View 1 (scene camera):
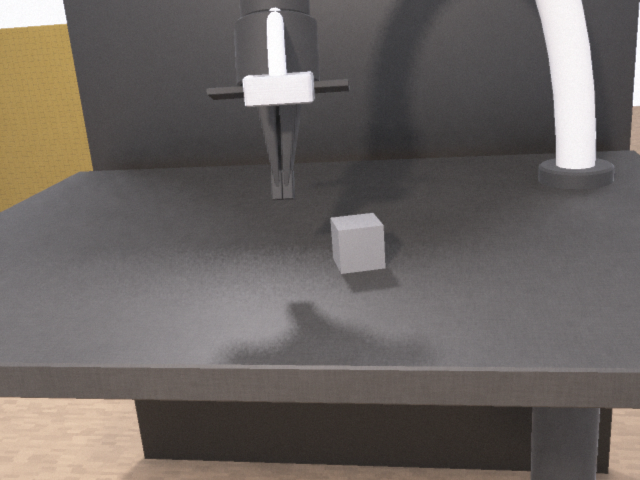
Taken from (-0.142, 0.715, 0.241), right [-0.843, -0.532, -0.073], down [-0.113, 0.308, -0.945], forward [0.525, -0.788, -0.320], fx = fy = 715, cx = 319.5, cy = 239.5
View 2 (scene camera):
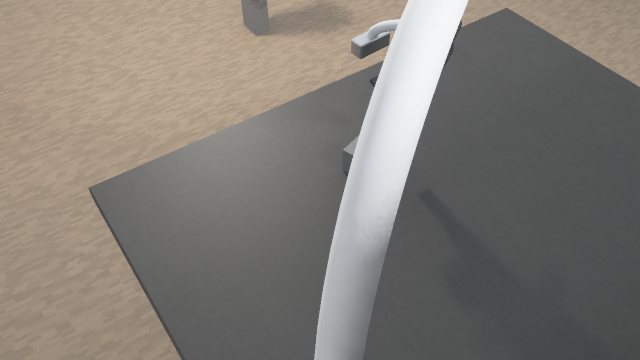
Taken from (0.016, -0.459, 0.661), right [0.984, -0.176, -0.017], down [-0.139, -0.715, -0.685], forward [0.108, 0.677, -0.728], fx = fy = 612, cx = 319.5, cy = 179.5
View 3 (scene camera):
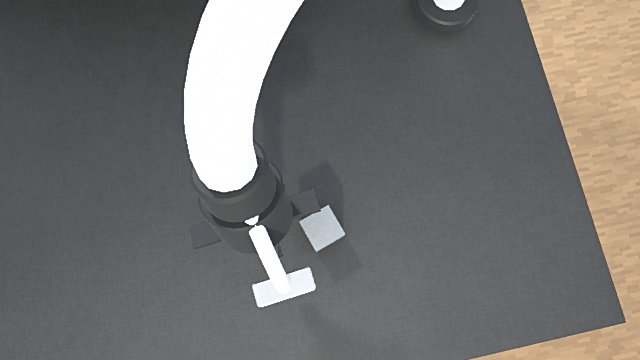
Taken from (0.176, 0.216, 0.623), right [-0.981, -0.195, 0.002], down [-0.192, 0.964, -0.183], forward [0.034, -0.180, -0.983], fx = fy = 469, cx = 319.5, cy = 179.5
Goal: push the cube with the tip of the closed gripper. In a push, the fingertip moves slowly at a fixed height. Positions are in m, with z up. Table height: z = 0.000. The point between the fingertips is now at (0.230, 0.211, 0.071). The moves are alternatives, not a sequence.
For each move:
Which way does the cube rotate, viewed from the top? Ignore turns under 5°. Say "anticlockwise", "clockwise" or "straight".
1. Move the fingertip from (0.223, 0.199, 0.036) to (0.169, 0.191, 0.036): anticlockwise
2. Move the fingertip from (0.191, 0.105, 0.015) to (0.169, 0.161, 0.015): clockwise
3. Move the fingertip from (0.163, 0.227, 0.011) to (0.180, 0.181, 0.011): clockwise
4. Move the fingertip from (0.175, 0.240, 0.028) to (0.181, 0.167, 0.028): clockwise
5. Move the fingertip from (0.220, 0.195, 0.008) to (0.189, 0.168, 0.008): clockwise
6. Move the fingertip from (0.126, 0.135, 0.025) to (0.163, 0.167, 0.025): clockwise
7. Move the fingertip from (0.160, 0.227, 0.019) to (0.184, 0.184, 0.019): clockwise
